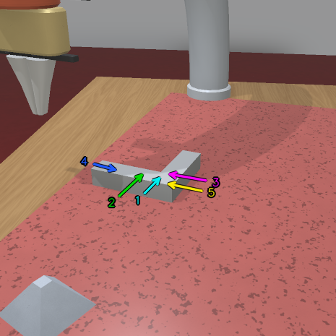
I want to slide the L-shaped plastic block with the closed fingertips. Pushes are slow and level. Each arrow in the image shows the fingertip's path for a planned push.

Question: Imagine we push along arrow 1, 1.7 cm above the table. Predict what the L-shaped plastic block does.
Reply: It slides, and turns counterclockwise by about 10° (seen from above).
